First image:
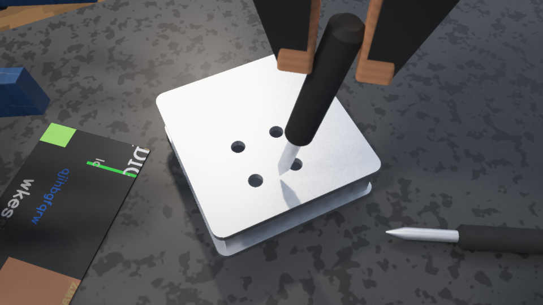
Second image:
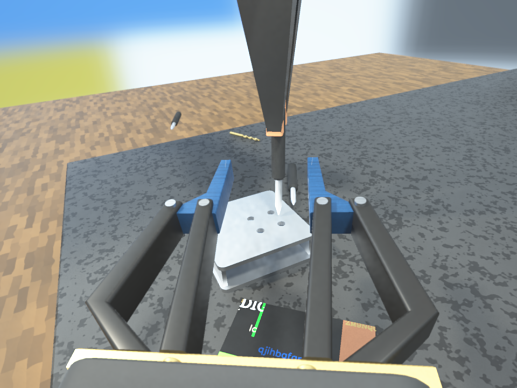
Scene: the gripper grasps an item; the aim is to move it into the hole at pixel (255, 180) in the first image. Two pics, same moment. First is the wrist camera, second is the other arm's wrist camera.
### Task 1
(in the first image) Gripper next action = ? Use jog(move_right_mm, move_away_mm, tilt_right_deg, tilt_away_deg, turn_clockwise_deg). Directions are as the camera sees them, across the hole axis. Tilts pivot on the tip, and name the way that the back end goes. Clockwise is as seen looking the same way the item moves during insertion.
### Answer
jog(-9.9, -1.5, -11, 2, 0)
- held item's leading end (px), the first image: (279, 174)
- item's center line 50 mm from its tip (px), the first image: (313, 102)
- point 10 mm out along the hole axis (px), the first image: (254, 168)
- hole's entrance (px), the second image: (281, 223)
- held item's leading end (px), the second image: (278, 214)
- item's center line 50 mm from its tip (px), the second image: (278, 153)
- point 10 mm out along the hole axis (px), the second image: (281, 213)
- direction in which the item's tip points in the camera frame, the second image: [0.03, 0.94, 0.34]
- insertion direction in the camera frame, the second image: [0.05, 0.86, 0.51]
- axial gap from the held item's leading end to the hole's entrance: 1.8 mm
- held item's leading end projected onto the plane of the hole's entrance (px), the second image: (278, 216)
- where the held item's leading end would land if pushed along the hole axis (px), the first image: (279, 177)
